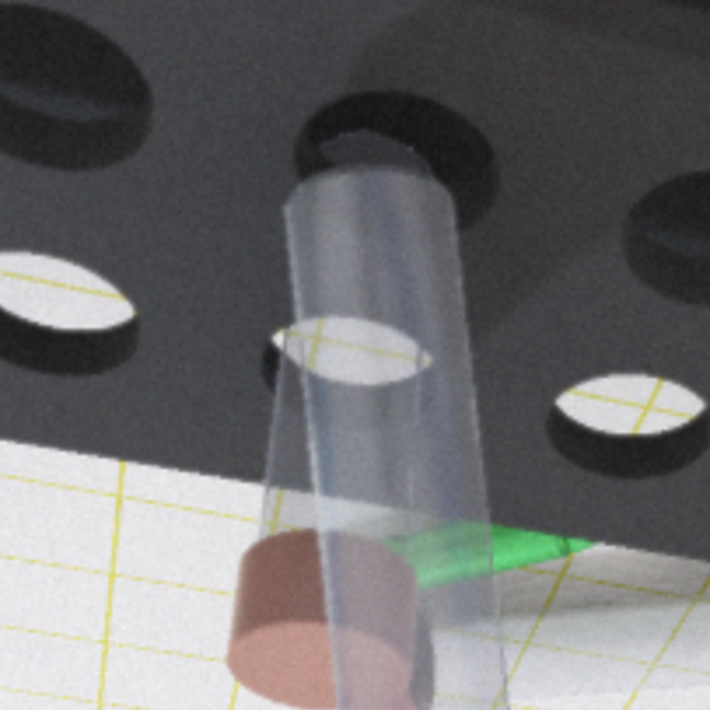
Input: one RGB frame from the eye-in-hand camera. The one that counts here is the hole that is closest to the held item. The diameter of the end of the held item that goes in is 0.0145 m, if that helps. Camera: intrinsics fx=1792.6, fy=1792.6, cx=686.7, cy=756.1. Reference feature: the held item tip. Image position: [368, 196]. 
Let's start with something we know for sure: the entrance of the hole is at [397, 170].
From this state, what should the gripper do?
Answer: Swing the held item's back end 11° left and 19° towards the camera, pivoting on its leading end. Shift the held item 2.3 mm right. Then slide it straight in.
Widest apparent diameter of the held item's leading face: 150 px
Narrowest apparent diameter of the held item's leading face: 62 px
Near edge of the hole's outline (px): [406, 92]
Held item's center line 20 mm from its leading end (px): [392, 418]
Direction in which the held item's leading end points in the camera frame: [-0.12, -0.99, 0.09]
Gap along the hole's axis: 4.7 mm
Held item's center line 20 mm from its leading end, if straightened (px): [349, 379]
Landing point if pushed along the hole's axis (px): [372, 157]
